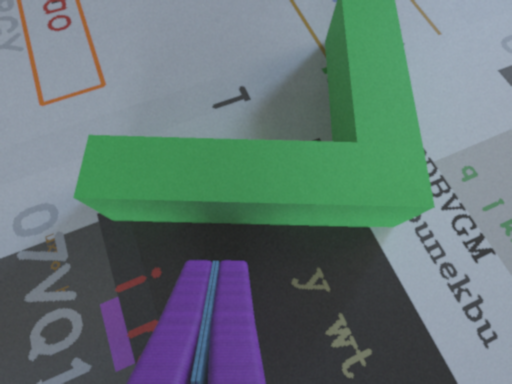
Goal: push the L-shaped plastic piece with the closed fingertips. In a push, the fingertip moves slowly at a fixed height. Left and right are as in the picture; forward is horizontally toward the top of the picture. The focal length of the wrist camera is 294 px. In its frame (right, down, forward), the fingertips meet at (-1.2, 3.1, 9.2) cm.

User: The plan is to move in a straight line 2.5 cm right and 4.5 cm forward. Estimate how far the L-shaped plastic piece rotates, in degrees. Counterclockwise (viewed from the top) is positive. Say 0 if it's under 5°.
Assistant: 0

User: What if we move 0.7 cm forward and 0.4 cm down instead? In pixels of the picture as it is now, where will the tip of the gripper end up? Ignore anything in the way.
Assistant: (219, 268)

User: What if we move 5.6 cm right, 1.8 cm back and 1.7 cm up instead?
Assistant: (443, 371)

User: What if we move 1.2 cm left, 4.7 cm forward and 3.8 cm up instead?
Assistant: (161, 84)

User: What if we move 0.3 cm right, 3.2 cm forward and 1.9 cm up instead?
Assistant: (226, 172)
